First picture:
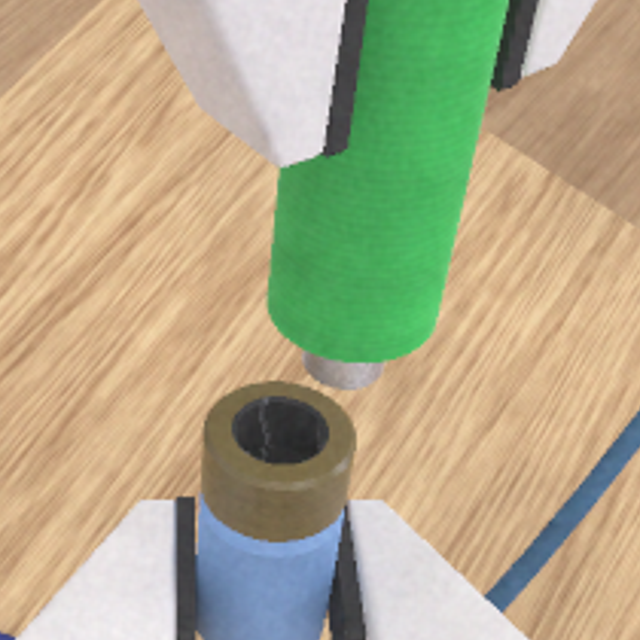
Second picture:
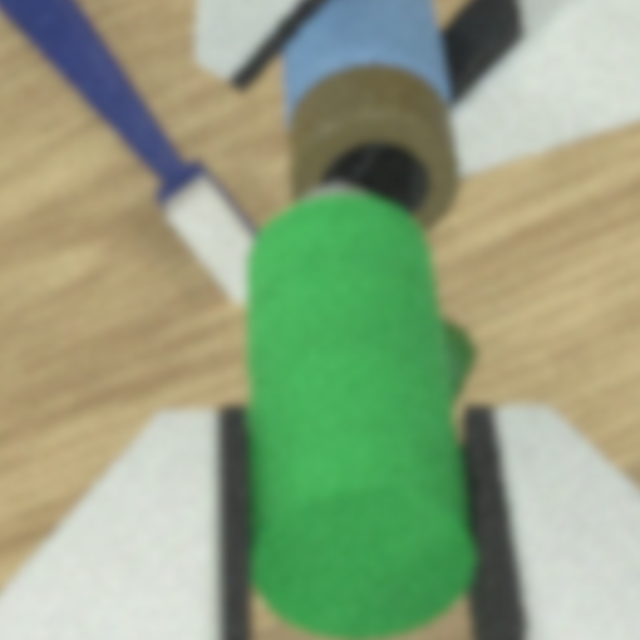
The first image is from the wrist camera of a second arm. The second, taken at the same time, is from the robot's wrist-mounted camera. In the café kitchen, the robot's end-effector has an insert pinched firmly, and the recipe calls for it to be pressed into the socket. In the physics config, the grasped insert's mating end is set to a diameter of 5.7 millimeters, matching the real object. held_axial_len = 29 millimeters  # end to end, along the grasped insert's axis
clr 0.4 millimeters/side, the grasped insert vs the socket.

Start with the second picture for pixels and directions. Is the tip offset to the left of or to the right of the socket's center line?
left

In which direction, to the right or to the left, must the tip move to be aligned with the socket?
right

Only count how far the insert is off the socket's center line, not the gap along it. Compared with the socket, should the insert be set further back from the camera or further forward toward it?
Further back

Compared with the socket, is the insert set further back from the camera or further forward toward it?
Further forward
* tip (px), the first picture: (342, 363)
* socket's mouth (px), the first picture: (280, 429)
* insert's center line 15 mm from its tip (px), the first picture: (372, 176)
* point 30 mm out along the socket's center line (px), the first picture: (325, 44)
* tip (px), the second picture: (335, 220)
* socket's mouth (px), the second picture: (375, 185)
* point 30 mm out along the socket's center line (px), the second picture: (410, 516)
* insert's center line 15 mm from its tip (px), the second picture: (348, 381)
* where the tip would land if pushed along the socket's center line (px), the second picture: (330, 157)
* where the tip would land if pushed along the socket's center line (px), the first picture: (331, 432)
